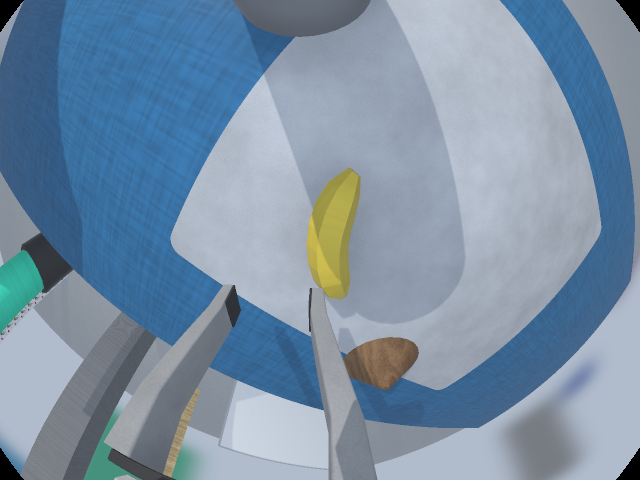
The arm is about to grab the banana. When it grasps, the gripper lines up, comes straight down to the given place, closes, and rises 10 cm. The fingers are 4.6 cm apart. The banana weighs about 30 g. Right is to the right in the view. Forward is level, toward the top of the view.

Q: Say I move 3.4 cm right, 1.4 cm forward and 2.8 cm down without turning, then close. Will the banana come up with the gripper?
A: Yes.

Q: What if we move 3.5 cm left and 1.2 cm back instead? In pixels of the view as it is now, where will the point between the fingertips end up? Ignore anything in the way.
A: [225, 310]

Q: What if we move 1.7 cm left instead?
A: [246, 298]

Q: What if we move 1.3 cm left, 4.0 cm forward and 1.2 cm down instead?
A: [249, 232]

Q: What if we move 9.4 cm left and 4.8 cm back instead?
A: [174, 334]

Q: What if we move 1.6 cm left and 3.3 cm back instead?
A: [256, 333]

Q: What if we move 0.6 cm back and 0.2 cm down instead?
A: [274, 305]

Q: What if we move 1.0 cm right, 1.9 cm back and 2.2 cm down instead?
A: [294, 301]
